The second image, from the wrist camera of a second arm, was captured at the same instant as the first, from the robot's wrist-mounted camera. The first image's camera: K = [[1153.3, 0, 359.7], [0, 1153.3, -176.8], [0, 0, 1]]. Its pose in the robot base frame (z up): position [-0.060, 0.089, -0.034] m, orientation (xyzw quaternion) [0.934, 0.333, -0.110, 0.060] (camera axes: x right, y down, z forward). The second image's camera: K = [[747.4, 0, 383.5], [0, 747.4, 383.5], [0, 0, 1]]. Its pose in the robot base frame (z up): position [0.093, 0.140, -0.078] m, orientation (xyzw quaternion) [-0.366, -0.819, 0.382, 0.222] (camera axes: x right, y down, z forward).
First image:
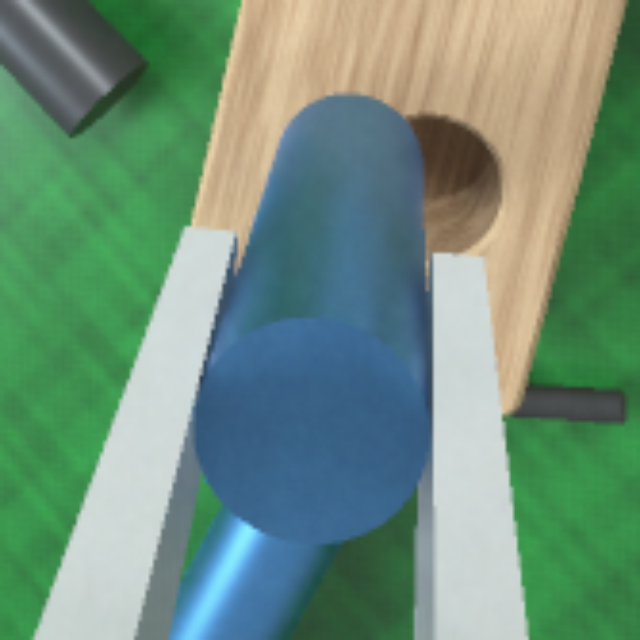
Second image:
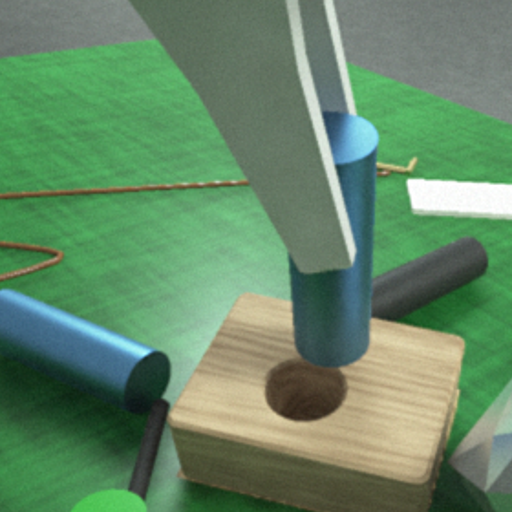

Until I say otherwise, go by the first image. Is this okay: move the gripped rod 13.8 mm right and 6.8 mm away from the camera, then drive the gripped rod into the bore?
Yes. It's already straight, so go ahead.
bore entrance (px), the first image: [428, 191]
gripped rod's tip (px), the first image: [349, 165]
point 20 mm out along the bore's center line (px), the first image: [428, 243]
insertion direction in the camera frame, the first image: [0.06, -0.09, 0.99]
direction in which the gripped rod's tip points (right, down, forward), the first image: [0.04, -0.08, 1.00]
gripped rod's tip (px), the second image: [332, 339]
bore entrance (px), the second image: [304, 388]
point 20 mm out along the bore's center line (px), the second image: [301, 344]
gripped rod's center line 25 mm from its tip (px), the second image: [331, 280]
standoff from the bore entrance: 9.3 mm
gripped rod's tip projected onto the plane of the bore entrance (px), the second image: [332, 359]
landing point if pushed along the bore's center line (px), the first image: [352, 144]
